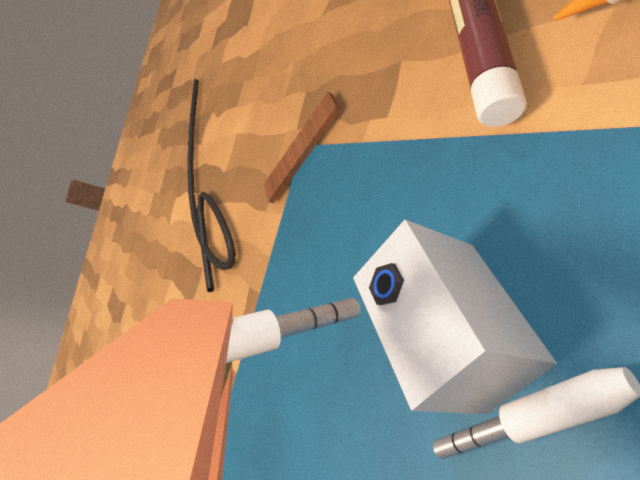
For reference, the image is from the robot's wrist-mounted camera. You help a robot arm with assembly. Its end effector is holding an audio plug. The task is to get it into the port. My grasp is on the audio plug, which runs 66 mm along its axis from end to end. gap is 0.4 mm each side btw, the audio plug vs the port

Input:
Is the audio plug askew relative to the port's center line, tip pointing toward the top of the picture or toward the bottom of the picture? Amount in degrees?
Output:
up, 22 degrees

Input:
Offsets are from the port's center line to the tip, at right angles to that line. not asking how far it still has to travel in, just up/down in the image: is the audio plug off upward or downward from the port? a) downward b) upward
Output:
a

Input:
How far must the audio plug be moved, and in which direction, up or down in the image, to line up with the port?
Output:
9.3 mm up

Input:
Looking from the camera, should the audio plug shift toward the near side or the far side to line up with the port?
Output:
Near side

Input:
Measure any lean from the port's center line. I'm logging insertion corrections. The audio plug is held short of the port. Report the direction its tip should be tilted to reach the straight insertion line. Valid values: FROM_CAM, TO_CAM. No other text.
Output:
FROM_CAM
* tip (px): (356, 307)
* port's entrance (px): (383, 283)
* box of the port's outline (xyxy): [376, 273, 391, 294]
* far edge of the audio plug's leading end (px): (352, 305)
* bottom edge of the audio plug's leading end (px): (356, 313)
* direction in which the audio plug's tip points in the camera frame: [0.85, -0.14, 0.51]
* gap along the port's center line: 7.1 mm
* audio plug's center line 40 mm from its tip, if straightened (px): (245, 283)
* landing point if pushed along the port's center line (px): (372, 310)
